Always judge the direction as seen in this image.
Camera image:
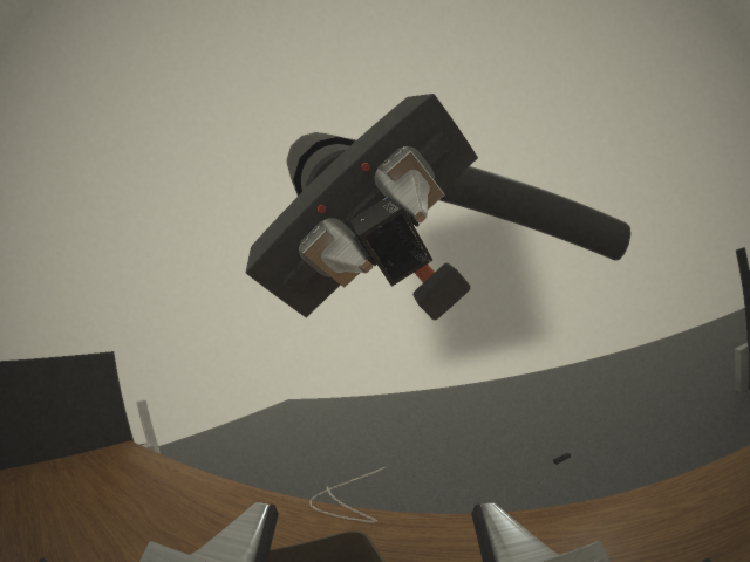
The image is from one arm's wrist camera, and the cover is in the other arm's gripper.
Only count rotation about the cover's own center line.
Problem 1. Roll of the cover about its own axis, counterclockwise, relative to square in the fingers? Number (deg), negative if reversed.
-11
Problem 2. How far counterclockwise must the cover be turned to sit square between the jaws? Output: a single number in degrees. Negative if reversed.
11
